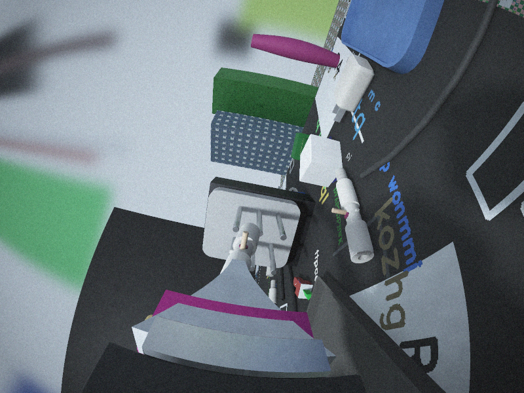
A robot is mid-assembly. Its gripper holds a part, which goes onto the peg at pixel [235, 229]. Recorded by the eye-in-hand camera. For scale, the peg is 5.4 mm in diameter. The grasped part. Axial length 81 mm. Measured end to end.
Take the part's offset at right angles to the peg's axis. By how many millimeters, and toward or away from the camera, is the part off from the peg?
11 mm toward the camera.
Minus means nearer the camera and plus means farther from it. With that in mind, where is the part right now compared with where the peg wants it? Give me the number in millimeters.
-11 mm
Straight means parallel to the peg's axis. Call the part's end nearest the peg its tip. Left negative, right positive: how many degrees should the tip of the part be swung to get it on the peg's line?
-7°
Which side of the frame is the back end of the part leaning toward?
Left
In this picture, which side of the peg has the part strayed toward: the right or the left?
It has strayed toward the right.
